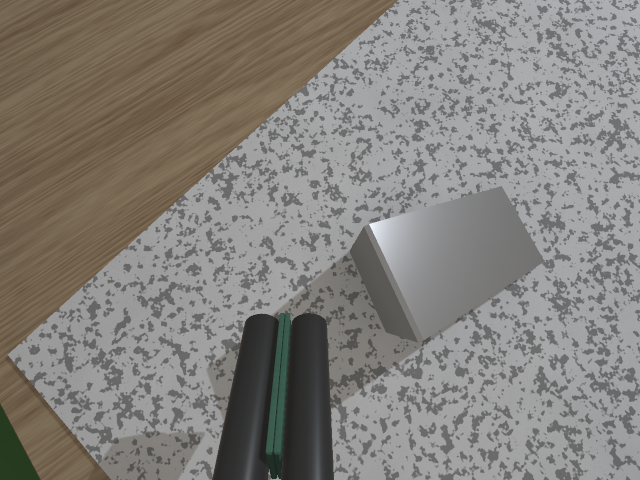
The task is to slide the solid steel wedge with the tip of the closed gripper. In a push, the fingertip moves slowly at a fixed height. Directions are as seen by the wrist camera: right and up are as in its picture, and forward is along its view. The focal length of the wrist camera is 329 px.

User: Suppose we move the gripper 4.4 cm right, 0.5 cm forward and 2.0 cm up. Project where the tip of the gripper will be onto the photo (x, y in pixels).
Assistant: (410, 268)

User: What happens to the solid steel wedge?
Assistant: It slides along with almost no turn.

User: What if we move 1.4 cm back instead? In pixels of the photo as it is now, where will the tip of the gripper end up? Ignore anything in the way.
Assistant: (281, 339)

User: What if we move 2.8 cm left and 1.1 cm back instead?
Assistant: (194, 337)

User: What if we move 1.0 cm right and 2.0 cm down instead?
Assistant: (316, 385)

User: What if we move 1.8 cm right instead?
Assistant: (339, 326)
